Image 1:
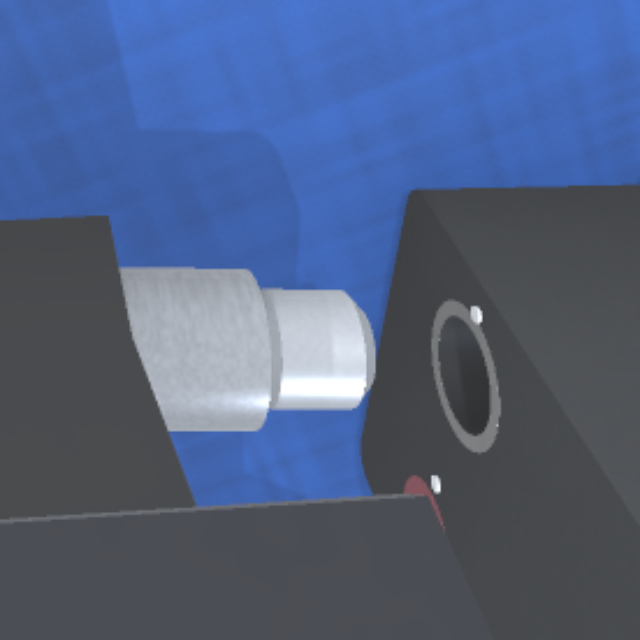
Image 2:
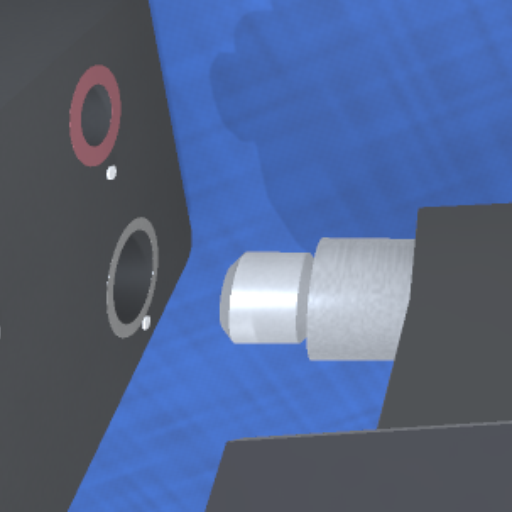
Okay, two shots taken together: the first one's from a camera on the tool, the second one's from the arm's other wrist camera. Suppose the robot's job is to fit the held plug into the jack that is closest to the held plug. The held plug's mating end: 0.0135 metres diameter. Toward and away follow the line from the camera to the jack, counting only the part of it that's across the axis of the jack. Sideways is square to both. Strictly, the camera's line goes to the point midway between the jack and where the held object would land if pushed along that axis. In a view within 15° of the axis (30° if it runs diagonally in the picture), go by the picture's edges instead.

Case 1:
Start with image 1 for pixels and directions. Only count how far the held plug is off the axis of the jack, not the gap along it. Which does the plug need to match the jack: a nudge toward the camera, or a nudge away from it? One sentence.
It needs a nudge away from the camera.

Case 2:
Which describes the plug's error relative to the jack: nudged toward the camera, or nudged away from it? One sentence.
It's nudged toward the camera.

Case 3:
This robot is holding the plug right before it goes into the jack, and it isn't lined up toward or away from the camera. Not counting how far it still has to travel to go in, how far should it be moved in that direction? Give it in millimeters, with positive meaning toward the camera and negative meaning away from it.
-3 mm

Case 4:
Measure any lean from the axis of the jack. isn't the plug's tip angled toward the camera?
no

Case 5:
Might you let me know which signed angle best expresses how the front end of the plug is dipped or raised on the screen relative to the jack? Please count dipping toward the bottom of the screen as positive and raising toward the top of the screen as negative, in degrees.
+1.9°

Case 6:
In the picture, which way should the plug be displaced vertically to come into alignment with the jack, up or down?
Down

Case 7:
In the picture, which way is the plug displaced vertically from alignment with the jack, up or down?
Up

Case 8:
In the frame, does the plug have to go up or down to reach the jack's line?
It has to go down in the frame.
